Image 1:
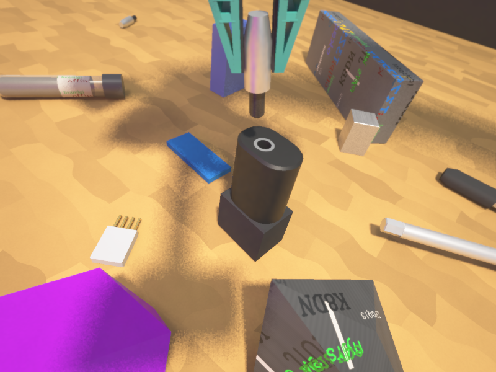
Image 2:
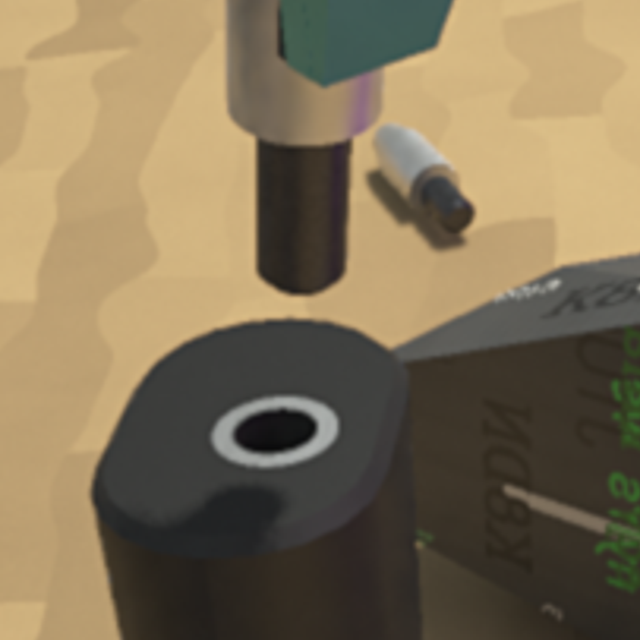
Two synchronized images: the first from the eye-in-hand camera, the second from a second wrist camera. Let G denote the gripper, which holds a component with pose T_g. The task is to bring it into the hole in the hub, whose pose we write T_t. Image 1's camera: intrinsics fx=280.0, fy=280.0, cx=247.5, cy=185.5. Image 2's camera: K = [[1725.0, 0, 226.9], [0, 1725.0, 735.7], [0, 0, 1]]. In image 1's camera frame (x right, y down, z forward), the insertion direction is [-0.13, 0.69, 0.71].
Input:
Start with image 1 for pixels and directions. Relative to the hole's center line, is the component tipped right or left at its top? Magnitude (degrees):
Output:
Left, 8 degrees
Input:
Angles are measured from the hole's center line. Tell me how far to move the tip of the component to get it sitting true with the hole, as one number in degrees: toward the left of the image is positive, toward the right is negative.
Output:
8°
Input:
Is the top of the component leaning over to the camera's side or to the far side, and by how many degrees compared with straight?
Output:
To the camera's side, 3 degrees.
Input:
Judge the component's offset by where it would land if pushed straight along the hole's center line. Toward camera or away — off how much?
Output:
0.7 mm toward the camera.
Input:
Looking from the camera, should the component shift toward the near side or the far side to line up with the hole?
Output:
Far side
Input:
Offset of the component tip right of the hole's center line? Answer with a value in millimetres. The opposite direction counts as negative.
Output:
-4.9
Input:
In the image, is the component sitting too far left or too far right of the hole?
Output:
Left
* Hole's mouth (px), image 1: (264, 144)
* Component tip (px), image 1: (256, 115)
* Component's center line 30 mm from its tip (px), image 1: (258, 24)
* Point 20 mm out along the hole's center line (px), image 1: (274, 99)
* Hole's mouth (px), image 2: (275, 431)
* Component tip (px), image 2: (300, 278)
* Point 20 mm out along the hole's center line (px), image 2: (241, 141)
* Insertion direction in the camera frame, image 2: [0.12, 0.74, 0.66]
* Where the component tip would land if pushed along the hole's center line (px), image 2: (318, 461)
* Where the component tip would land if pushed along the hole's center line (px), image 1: (251, 143)
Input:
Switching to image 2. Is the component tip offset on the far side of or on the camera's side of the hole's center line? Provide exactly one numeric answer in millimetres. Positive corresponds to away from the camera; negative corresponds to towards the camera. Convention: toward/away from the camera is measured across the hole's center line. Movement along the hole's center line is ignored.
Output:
-4.2
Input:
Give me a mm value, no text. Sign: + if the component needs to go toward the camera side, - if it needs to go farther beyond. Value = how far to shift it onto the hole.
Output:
-4.2
